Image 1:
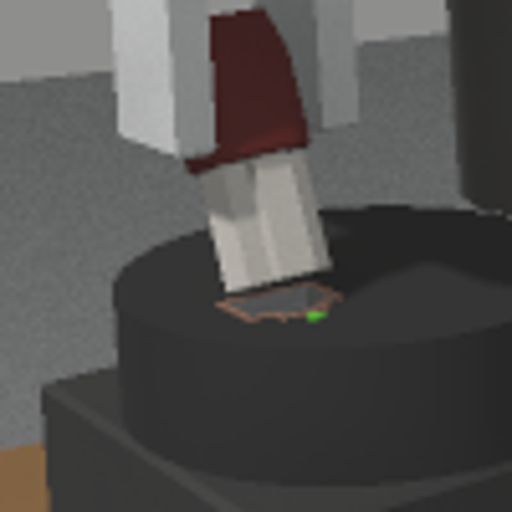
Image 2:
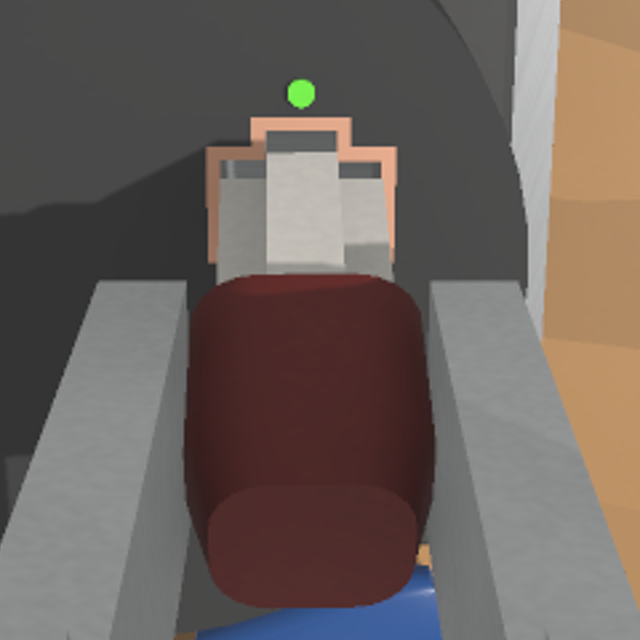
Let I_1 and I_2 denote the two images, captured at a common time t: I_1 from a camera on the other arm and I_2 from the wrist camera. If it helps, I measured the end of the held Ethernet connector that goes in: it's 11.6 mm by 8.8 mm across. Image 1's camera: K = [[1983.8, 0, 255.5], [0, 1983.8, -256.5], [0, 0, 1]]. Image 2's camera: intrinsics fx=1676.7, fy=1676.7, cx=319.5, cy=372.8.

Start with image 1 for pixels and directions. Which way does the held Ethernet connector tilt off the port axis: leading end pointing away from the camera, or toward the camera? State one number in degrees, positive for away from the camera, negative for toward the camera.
-17
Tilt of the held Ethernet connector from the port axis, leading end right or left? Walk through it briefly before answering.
Leading end at (279, 280)
30 mm back along its center line: (222, 44)
If it were straight, that would be at (263, 40)
The difference has a component of 42.2 px left
At about 7.95 px/mm, that's 42.2 / 7.95 = 5.3 mm
Its rear end leans asin(5.3 / 30) = 10° that way, so its leading end points right
Answer: Right
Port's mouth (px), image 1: (280, 300)
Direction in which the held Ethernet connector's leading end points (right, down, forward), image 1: [0.24, 0.94, -0.26]
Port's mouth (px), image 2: (301, 205)
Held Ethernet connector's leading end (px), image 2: (301, 214)
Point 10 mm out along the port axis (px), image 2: (301, 244)
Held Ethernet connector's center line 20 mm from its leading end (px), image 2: (307, 397)
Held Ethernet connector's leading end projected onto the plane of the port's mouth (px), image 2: (301, 205)
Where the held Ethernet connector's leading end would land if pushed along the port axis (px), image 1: (280, 300)
